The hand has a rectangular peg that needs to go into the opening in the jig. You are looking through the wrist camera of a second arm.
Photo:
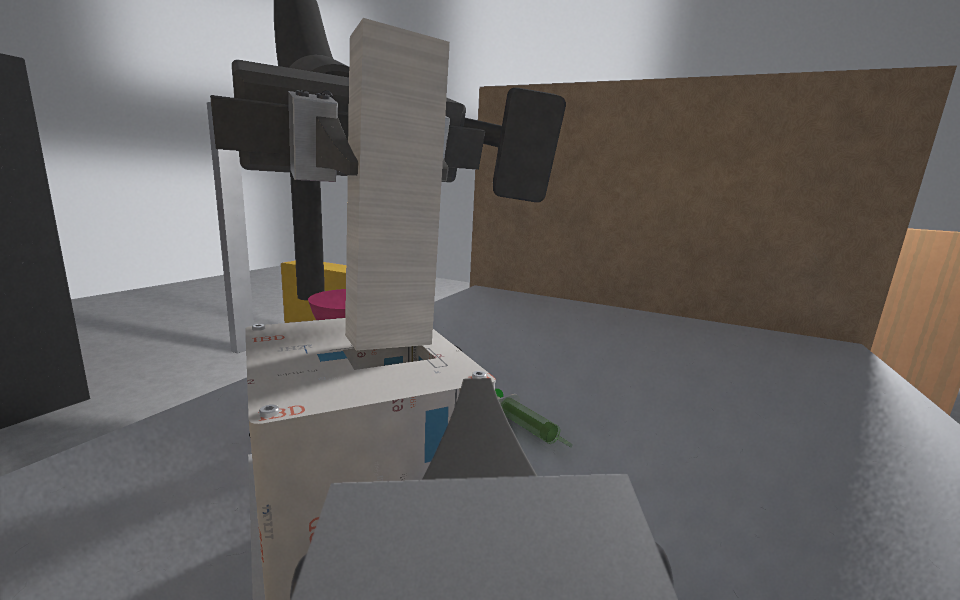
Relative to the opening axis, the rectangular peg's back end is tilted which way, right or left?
right
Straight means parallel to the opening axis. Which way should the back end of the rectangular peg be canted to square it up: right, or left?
It should be canted left.
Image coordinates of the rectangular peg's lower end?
(388, 340)
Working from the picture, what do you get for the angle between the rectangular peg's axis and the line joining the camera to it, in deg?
73
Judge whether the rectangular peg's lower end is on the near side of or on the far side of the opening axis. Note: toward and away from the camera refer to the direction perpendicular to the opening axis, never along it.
far side
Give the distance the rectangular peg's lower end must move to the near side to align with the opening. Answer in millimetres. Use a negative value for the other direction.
7
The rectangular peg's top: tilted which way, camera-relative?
Away from the camera.
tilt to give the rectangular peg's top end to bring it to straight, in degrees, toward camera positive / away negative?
+2°
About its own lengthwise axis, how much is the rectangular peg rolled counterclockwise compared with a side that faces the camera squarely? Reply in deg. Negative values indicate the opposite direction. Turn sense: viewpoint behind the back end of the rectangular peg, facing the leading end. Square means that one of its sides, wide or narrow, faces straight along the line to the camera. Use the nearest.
17
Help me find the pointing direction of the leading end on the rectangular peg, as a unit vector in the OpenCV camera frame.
[-0.08, 0.97, 0.21]
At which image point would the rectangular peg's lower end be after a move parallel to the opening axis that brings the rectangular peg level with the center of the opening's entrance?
(388, 348)
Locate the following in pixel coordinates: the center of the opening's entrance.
(388, 354)
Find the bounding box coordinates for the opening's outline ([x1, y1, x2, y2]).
[342, 341, 436, 370]
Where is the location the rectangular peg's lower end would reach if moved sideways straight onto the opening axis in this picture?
(388, 345)
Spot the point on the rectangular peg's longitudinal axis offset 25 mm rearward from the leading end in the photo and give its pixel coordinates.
(390, 282)
